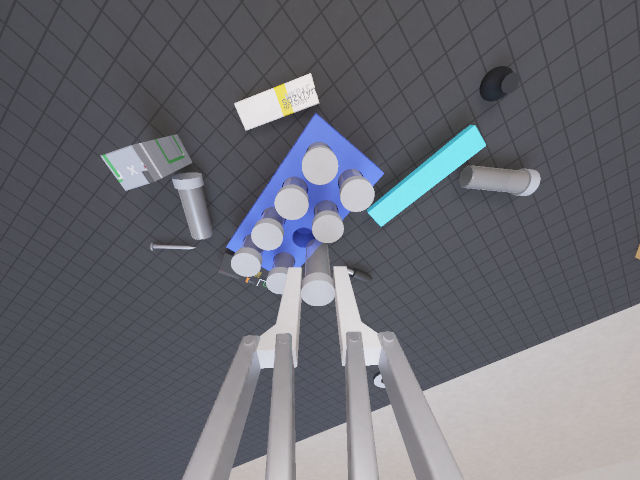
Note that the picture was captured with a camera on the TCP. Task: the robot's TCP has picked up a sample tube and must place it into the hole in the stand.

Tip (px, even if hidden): (317, 247)
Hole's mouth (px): (303, 237)
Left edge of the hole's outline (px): (292, 237)
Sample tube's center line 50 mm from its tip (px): (318, 292)
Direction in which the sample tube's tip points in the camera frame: [-0.02, -0.50, 0.86]
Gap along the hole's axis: 8 mm
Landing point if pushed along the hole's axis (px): (317, 242)
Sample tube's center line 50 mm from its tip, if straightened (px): (318, 292)
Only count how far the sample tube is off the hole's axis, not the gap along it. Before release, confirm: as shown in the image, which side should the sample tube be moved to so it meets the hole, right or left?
Left
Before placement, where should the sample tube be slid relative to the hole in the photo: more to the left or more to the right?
It should be slid more to the left.
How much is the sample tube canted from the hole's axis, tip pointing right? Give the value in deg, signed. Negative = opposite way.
0
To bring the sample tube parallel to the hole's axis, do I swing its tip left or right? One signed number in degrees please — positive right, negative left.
0
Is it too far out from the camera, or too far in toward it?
Too far out from the camera, 4 mm.
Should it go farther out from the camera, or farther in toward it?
Farther in toward the camera, 4 mm.
